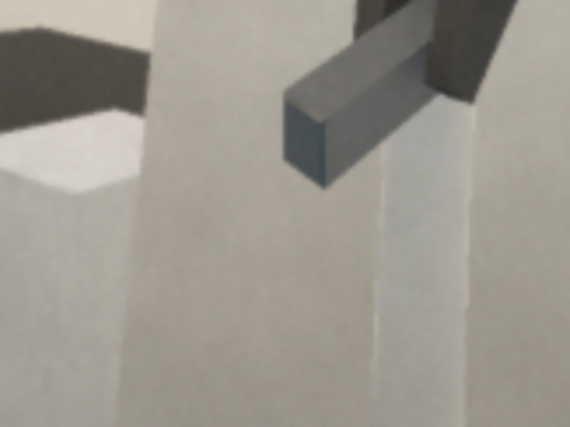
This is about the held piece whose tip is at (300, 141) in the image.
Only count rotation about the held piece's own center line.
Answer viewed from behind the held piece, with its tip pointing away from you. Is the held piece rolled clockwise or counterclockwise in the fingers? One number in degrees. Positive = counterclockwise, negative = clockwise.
16

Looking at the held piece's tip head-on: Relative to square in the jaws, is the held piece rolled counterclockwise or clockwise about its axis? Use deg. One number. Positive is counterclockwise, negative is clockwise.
-16

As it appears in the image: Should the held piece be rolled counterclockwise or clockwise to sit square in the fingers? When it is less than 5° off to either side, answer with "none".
counterclockwise
